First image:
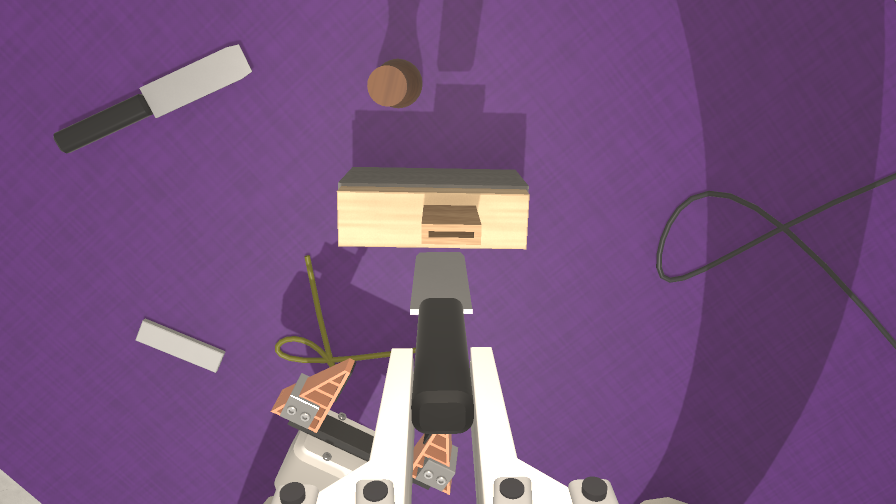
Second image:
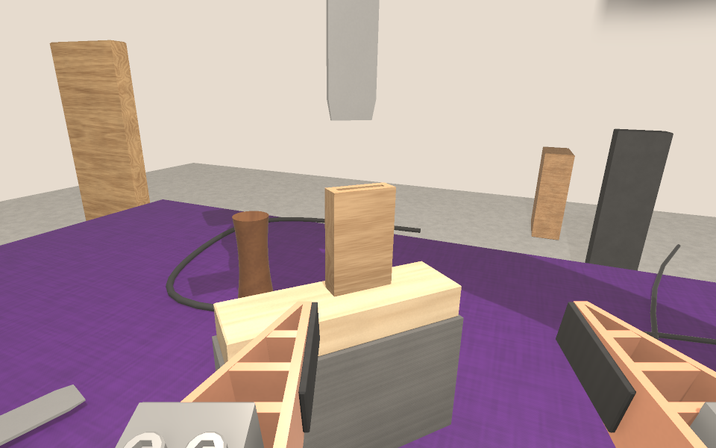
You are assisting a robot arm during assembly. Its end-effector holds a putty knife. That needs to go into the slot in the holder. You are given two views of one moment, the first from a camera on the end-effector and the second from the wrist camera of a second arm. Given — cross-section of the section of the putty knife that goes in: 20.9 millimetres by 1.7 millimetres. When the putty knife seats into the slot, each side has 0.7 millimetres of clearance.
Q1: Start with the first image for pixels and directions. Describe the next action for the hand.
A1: Shift the putty knife 5.6 mm to the right and 1.3 mm toward the top of the picture. Then push it straight in.

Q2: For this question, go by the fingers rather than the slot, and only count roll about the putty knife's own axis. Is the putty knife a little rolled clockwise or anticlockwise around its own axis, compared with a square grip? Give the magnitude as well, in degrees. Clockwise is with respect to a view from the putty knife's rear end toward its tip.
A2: 0.5 deg clockwise
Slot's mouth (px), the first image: (451, 234)
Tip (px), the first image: (440, 253)
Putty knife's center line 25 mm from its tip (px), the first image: (440, 270)
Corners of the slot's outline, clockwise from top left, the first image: (428, 231), (474, 231), (474, 237), (428, 237)
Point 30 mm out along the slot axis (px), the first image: (452, 251)
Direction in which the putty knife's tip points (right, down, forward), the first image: [-0.01, -0.27, 0.96]
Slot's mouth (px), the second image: (360, 187)
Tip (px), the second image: (351, 120)
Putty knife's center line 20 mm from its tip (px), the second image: (352, 66)
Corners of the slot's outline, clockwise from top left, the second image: (335, 188), (381, 184), (385, 186), (338, 190)
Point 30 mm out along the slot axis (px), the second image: (362, 114)
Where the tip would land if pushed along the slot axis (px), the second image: (350, 189)
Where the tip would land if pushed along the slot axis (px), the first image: (439, 237)

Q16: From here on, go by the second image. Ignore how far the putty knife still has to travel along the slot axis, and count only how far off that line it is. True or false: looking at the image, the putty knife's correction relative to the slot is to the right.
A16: True

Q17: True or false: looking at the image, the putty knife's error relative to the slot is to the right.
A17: False

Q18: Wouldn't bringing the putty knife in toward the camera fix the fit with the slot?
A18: No

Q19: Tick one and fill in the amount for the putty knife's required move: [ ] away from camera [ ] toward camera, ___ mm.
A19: Away from camera, 3.8 mm
